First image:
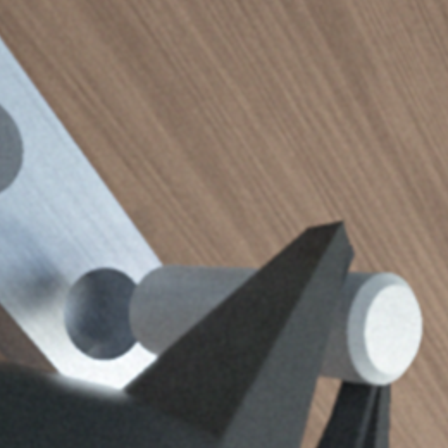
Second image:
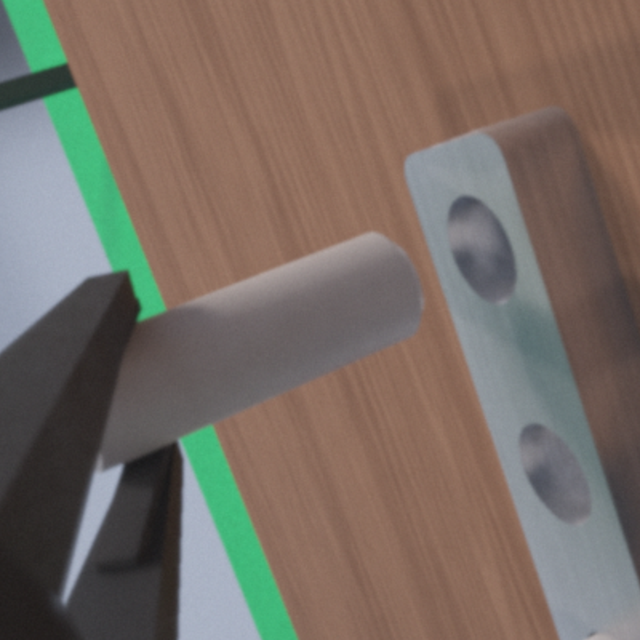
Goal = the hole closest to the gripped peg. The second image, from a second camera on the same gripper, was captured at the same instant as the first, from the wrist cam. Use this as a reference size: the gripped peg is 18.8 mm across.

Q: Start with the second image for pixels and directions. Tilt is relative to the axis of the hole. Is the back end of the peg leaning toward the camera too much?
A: Yes
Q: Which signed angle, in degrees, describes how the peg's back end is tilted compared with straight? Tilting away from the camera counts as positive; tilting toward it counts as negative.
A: -4°
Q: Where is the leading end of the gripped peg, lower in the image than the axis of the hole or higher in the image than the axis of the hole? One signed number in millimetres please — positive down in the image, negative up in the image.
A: 0
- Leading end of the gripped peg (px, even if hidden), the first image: (163, 310)
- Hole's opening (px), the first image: (106, 314)
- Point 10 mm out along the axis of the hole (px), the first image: (138, 314)
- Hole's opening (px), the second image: (480, 250)
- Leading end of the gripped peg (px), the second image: (397, 282)
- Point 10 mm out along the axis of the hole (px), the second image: (431, 270)
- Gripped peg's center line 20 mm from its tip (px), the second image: (294, 324)
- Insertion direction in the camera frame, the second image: [0.87, -0.37, 0.33]
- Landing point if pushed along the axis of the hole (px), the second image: (475, 249)
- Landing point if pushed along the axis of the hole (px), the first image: (111, 310)
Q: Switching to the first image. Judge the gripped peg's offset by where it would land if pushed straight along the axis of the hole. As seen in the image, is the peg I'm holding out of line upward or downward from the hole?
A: upward
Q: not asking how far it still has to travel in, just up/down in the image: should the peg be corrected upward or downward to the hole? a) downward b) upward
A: a
